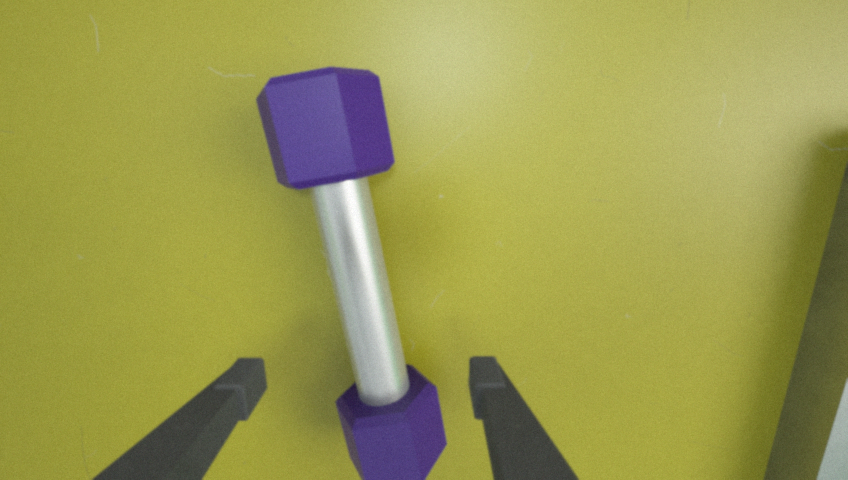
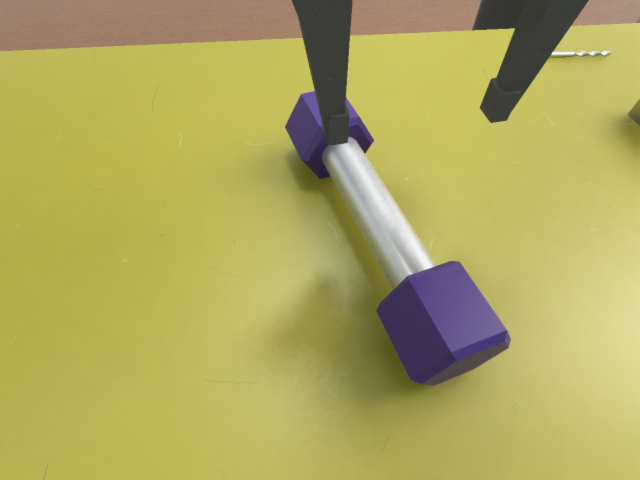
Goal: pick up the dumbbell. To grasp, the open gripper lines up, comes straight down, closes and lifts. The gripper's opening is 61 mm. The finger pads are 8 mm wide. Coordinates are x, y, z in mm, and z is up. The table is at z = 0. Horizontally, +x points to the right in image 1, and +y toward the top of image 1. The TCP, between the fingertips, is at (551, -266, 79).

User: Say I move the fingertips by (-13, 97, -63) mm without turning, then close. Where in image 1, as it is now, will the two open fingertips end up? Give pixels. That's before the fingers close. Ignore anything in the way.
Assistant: (271, 63) and (426, 62)

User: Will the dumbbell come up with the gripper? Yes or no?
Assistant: No
